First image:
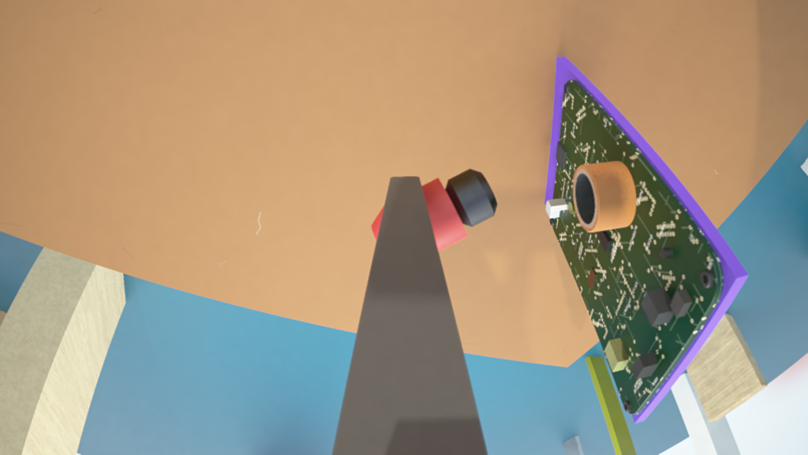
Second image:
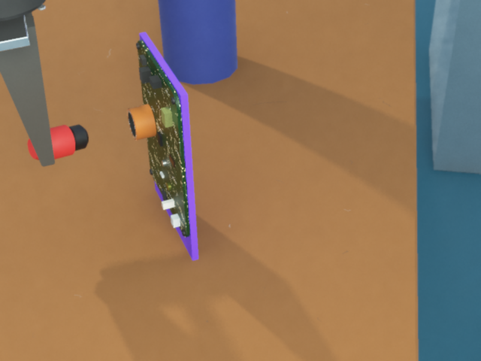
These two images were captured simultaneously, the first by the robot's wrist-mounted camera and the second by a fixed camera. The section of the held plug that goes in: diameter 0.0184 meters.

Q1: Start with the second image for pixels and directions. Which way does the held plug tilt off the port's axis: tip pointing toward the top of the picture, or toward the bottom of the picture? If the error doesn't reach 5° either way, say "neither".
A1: neither

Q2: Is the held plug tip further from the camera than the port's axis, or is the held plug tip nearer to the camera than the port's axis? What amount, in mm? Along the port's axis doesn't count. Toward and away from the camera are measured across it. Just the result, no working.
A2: Further, 7.9 mm

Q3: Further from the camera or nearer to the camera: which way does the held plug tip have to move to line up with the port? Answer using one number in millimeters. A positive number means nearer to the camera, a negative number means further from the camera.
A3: 7.9

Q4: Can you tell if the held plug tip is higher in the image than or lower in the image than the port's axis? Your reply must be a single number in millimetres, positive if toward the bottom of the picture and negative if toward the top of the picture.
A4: 0.3

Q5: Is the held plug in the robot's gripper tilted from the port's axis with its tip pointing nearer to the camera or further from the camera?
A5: Further

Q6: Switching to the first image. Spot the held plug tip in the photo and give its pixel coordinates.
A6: x=488, y=188

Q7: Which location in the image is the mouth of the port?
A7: x=584, y=198

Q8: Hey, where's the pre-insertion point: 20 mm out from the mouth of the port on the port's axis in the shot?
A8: x=533, y=205

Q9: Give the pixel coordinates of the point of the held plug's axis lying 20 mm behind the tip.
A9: x=437, y=214

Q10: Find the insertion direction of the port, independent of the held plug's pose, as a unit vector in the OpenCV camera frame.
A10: [0.99, -0.13, -0.03]

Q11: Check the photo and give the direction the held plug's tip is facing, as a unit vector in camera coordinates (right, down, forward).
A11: [0.89, -0.45, -0.10]

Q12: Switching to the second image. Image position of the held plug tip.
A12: x=84, y=135

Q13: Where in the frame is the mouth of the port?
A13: x=131, y=124

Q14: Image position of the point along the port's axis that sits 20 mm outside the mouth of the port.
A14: x=105, y=130

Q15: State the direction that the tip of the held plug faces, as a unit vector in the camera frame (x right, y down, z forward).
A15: [0.77, -0.25, 0.59]

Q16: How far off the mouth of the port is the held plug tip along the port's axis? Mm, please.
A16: 35.3 mm

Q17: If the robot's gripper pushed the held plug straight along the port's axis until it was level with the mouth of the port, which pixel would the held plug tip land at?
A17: x=130, y=125

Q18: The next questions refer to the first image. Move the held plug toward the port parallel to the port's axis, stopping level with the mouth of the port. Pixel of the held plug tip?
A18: x=582, y=177

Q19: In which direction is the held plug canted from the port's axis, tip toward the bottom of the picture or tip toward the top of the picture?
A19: Up
